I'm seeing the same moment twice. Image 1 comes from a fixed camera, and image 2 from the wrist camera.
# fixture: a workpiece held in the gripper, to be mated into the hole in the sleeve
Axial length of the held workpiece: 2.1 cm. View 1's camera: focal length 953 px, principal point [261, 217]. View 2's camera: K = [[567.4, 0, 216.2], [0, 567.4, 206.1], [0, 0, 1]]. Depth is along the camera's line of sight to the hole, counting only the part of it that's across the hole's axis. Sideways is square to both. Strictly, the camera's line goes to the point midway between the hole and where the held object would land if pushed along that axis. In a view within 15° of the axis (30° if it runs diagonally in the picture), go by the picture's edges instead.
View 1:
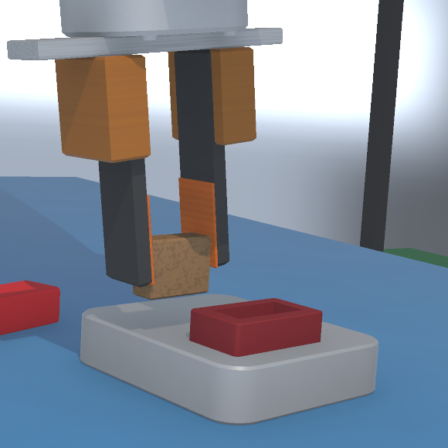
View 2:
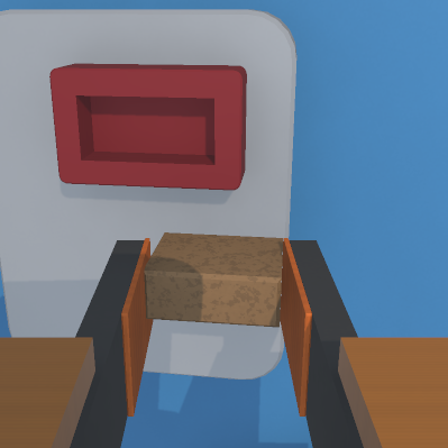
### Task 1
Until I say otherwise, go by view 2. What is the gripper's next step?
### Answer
Move the workpiece 29.1 mm left and 14.8 mm to the near side. Then guide it straight in.
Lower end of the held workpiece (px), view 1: [171, 293]
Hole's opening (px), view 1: [257, 310]
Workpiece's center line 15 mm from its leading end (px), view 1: [172, 253]
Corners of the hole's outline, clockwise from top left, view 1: [212, 310], [274, 301], [302, 309], [239, 319]
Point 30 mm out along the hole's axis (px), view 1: [263, 225]
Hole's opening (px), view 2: [145, 130]
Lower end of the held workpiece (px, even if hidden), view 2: [223, 255]
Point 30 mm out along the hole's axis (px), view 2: [100, 166]
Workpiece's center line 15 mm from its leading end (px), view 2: [214, 286]
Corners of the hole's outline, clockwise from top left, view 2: [75, 95], [214, 98], [214, 165], [81, 160]
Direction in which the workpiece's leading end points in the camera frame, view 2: [0.12, -0.32, 0.94]
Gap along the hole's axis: 2.1 mm
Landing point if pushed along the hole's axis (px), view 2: [224, 252]
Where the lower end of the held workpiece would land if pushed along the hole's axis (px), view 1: [170, 299]
